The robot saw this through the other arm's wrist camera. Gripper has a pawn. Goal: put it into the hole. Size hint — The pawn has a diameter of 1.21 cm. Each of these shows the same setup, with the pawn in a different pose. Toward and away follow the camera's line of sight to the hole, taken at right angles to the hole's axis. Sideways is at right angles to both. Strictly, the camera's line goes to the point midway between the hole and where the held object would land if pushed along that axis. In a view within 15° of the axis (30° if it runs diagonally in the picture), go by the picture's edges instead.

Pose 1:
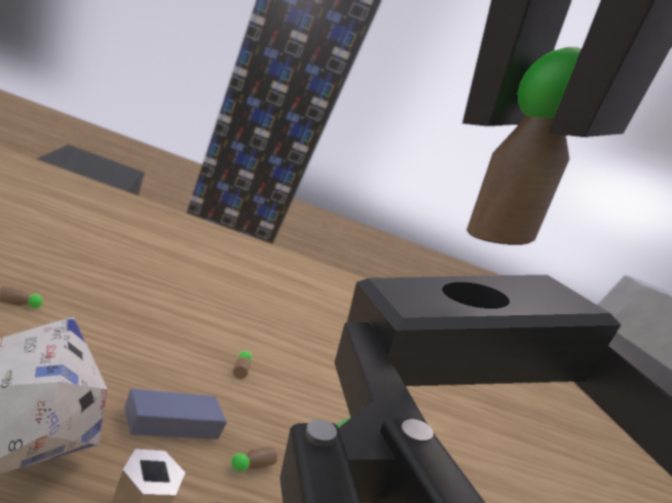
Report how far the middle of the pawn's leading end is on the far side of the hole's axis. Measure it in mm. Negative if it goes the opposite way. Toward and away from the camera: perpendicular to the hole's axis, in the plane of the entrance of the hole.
0
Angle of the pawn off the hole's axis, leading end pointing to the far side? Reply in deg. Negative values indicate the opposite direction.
-2
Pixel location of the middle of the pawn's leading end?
(499, 236)

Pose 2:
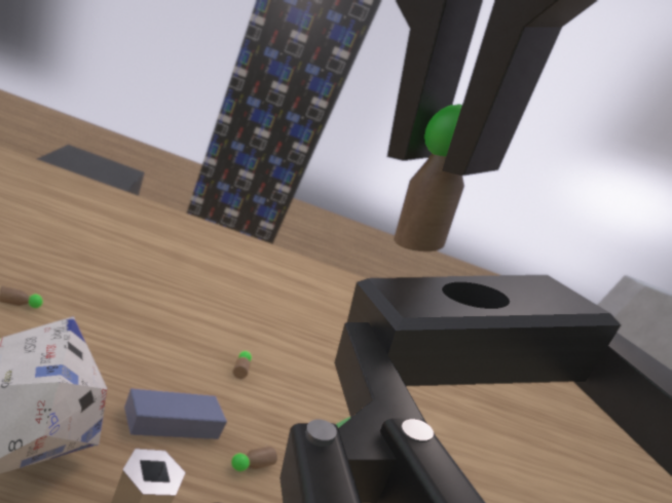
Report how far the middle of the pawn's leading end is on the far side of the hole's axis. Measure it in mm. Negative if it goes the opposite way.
20
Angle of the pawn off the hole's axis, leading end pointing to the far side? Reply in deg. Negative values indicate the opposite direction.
0
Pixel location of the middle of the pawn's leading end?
(418, 243)

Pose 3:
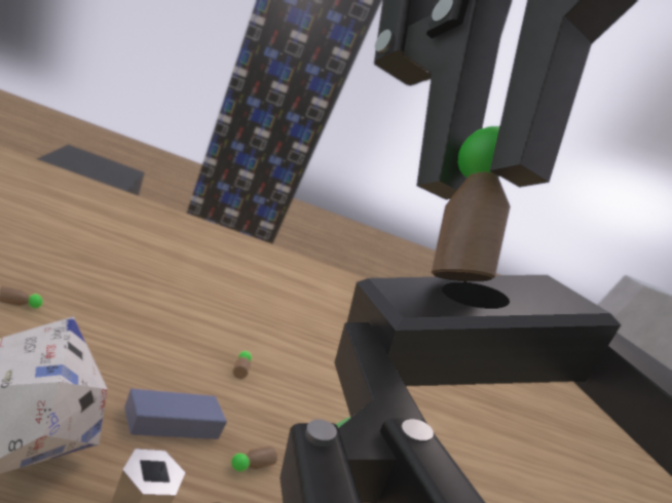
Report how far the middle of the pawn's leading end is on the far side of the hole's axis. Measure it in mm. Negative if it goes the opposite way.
0
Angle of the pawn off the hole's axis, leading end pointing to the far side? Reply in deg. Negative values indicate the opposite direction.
-31
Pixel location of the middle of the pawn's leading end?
(461, 276)

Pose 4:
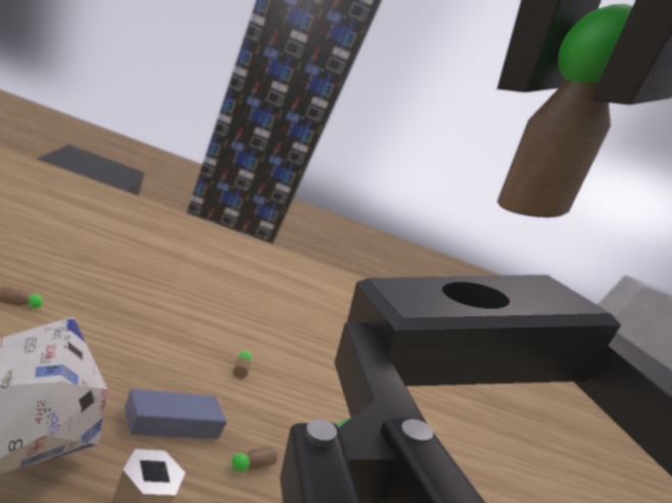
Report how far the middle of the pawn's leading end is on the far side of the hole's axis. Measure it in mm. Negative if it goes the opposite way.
3
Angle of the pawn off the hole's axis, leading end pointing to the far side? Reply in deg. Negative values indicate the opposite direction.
2
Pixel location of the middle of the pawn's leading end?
(531, 207)

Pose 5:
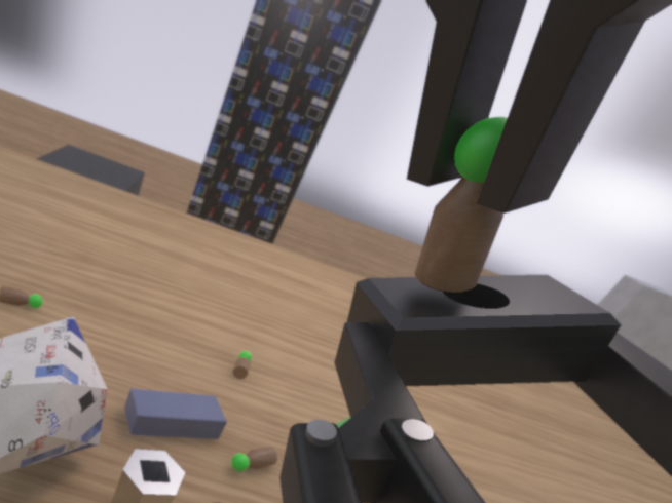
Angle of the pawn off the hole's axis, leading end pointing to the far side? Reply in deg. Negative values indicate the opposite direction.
5
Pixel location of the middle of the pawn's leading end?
(444, 279)

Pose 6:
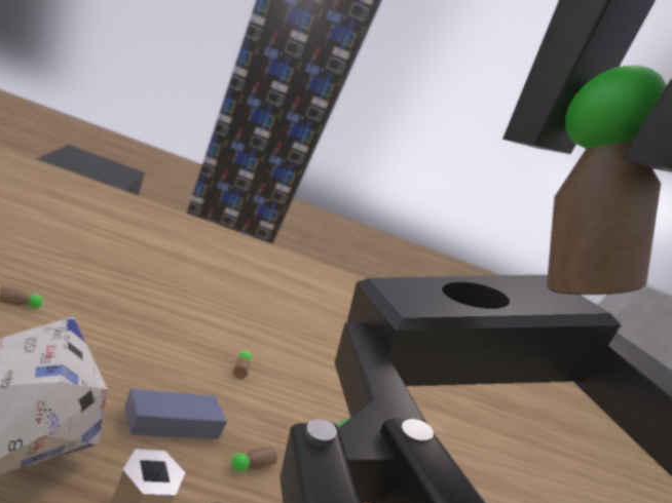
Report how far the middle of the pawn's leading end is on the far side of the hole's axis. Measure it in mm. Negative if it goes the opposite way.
-16
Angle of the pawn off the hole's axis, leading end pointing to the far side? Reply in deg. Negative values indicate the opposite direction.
-9
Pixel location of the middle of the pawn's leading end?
(593, 288)

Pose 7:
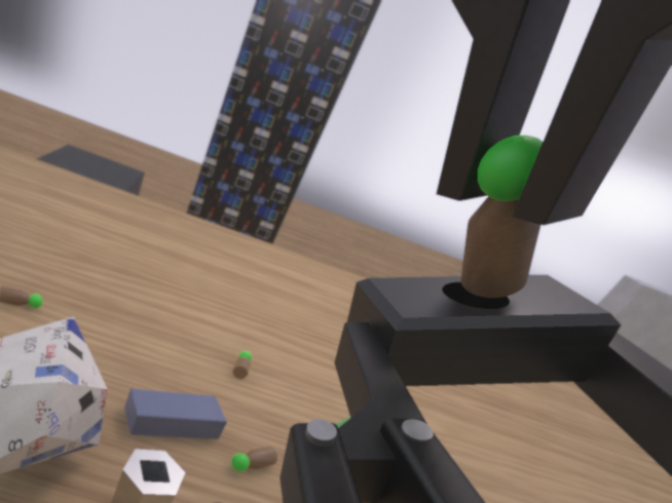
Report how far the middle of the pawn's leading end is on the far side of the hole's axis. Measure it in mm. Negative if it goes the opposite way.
4
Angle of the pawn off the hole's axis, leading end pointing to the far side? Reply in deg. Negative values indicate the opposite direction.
21
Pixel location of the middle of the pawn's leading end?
(492, 280)

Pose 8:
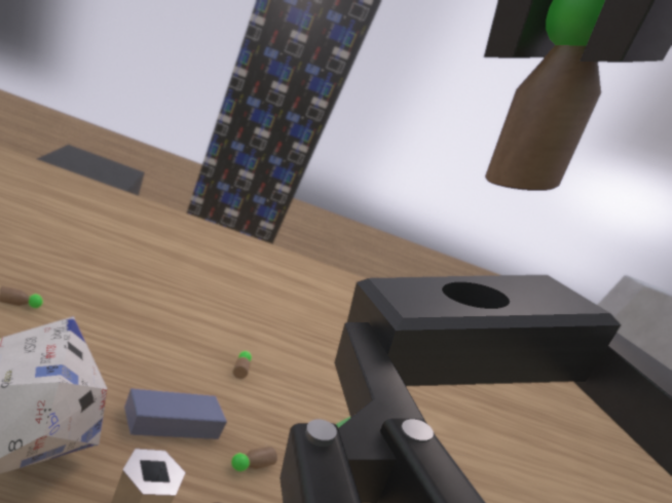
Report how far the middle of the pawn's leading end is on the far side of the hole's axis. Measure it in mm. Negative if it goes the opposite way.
0
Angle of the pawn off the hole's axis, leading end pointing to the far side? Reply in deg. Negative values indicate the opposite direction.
0
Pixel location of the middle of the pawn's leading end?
(520, 183)
